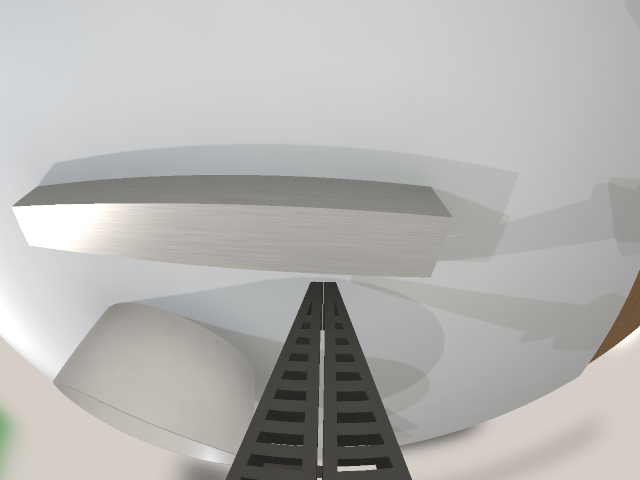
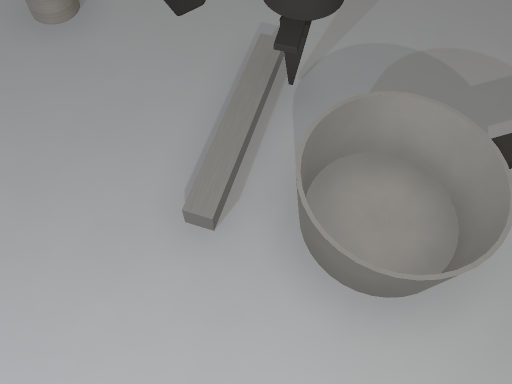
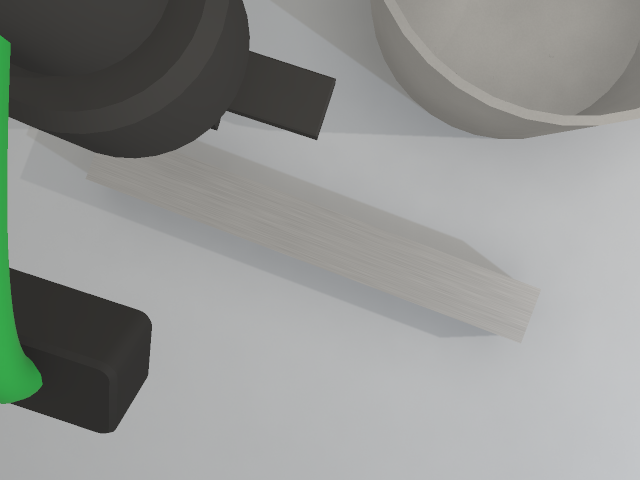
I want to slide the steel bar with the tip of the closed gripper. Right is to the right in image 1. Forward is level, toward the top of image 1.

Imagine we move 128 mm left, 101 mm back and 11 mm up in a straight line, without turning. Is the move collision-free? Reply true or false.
false
